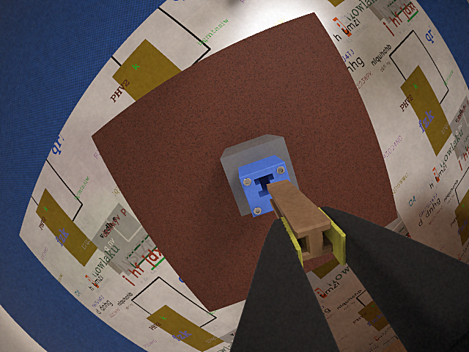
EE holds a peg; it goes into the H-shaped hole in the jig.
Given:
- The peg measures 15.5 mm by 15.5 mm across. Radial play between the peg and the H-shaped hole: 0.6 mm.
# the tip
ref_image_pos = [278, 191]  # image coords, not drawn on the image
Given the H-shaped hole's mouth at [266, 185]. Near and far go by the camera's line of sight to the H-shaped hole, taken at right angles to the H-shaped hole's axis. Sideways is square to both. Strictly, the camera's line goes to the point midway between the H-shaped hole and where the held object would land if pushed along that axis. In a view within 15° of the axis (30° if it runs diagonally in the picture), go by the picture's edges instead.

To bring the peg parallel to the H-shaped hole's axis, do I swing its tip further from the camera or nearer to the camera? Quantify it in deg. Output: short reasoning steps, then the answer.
Tip at [278, 191]
50 mm back along its center line: [297, 217]
If it were straight, that would be at [296, 218]
The difference has a component of 0.4 px nearer to the camera
At about 1.71 px/mm, that's 0.4 / 1.71 = 0.2 mm
Its rear end leans asin(0.2 / 50) = 0° that way
=> 0°
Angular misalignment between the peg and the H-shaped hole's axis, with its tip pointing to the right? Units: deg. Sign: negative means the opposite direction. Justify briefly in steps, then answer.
Tip at [278, 191]
50 mm back along its center line: [297, 217]
If it were straight, that would be at [296, 218]
The difference has a component of 1.5 px to the right
At about 1.95 px/mm, that's 1.5 / 1.95 = 0.8 mm
Its rear end leans asin(0.8 / 50) = 1° that way, so its tip points to the left
=> -1
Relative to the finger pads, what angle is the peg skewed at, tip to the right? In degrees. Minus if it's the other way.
-1
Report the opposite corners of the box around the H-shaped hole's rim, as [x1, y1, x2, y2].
[254, 173, 277, 196]
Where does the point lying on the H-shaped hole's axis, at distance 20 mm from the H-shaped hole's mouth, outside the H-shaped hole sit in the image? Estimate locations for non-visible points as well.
[269, 192]
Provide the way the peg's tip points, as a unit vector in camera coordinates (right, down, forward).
[-0.01, -0.21, 0.98]
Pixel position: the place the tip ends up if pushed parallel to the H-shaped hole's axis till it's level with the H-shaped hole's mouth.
[272, 181]
